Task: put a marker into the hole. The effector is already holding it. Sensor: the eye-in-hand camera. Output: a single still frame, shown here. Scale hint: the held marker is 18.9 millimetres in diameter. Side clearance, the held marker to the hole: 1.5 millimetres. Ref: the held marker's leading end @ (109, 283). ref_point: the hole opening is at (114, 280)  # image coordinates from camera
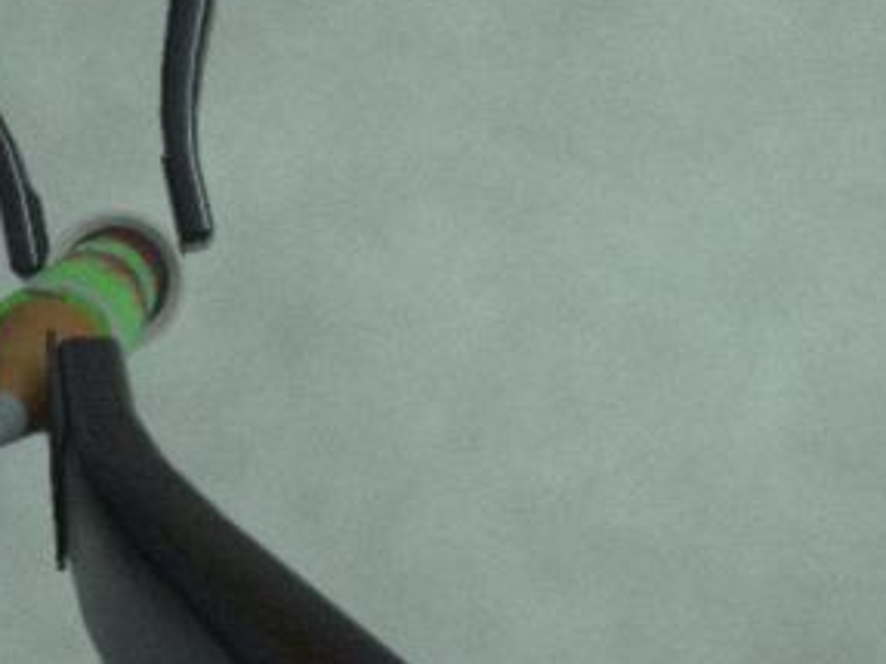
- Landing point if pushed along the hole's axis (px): (111, 281)
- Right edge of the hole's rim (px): (170, 281)

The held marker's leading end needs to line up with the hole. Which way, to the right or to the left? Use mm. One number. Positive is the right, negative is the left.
0.6

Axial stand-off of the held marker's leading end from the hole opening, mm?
Can't tell exactly from nearly end-on: roughly 2 to 29 mm. A side view would help.

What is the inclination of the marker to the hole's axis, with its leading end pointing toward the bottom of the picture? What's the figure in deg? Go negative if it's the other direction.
-3

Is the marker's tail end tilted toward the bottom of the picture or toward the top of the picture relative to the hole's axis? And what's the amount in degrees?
Down, 3°
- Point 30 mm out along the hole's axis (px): (107, 289)

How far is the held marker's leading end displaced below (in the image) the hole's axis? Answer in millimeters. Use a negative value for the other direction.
0.1

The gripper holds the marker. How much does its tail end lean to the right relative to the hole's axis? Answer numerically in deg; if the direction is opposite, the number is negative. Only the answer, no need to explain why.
-3

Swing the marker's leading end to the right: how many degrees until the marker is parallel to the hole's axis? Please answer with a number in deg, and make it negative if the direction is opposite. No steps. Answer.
-3
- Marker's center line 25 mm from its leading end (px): (96, 299)
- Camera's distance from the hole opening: 26.0 cm
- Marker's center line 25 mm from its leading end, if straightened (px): (102, 290)
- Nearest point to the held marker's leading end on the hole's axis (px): (112, 282)
